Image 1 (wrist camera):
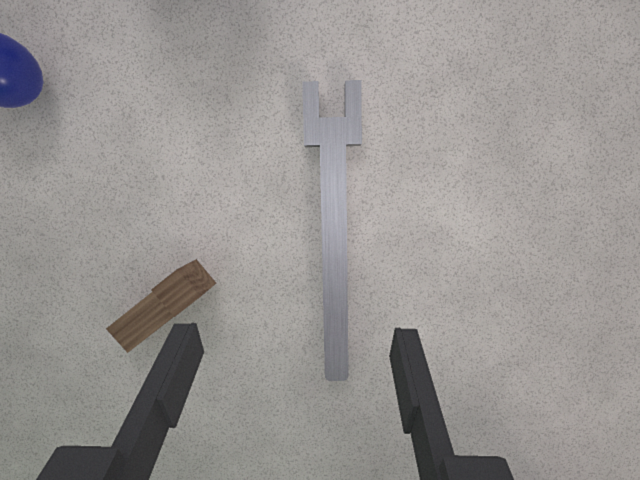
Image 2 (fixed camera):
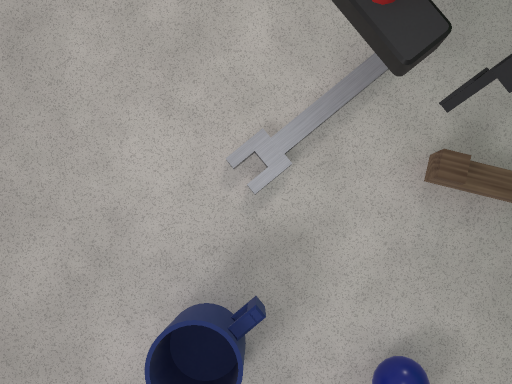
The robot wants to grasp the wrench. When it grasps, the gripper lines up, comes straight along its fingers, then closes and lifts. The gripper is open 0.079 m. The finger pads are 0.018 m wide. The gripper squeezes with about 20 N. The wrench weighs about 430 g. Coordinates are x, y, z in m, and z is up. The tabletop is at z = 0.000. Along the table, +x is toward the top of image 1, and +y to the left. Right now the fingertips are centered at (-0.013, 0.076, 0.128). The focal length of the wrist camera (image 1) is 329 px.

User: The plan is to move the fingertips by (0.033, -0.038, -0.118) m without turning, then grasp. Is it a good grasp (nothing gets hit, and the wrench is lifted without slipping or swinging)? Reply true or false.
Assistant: true

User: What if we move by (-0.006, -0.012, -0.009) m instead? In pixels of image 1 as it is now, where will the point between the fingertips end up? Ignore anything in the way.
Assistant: (325, 343)

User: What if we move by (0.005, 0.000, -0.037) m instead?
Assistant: (301, 299)
